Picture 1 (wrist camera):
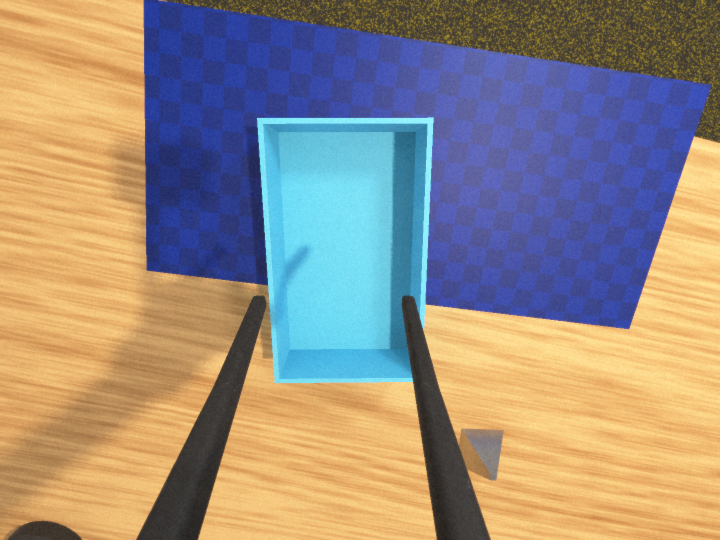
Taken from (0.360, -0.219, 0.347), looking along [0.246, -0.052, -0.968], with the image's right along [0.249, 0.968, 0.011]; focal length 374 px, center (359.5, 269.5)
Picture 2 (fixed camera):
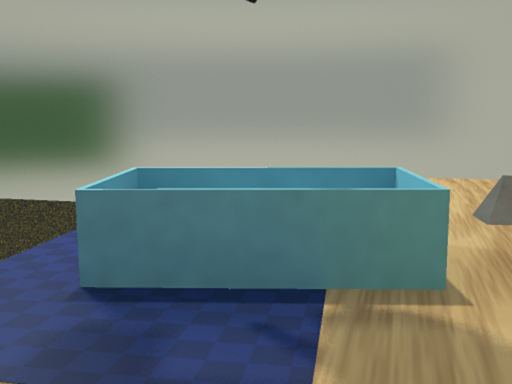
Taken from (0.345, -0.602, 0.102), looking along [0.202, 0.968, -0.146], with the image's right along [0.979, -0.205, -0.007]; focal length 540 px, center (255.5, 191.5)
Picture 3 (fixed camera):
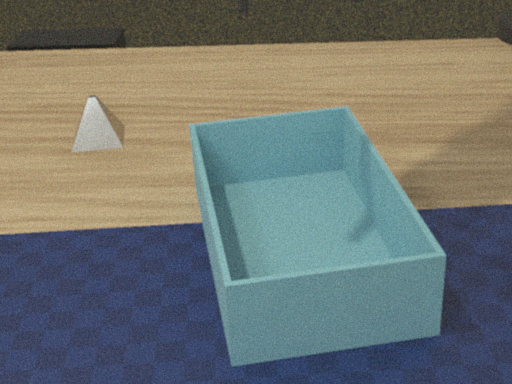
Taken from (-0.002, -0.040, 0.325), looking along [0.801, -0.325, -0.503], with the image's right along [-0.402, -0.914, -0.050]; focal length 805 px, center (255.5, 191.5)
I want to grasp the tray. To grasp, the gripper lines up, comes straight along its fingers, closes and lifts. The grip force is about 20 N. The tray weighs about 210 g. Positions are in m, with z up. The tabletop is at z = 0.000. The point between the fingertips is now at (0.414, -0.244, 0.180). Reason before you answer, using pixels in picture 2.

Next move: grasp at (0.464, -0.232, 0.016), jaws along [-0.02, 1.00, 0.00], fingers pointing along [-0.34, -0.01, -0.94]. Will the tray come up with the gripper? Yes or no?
Open fingertips: (299, 222) and (328, 240)
Their height above the table: 0.016 m
Way in: a finger hits the tray at (321, 167).
Answer: No
